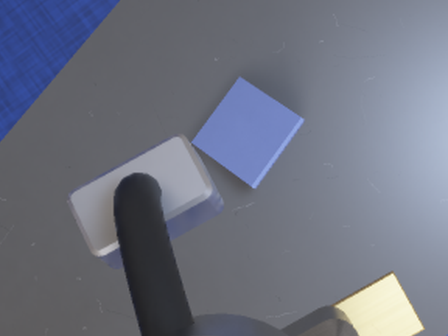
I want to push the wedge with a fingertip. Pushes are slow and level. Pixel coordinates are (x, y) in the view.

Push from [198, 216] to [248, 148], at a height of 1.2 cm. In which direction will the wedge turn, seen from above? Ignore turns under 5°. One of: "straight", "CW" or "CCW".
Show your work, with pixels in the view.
In the view, it goes mostly up.
The center of mass is at [255, 138].
The push's line passes through the center of mass.
Pushing up, through the center of mass, slides it with almost no turn.
Answer: straight
